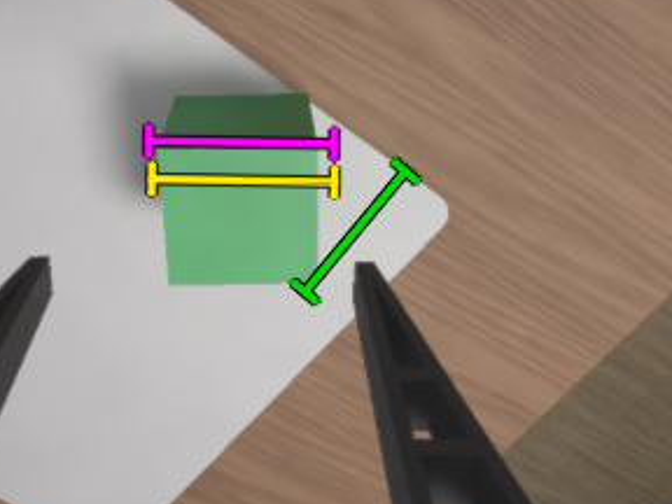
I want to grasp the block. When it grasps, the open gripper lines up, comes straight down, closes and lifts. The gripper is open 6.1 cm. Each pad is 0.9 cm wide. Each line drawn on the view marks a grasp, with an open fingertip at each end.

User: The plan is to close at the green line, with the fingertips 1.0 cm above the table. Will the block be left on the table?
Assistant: Yes
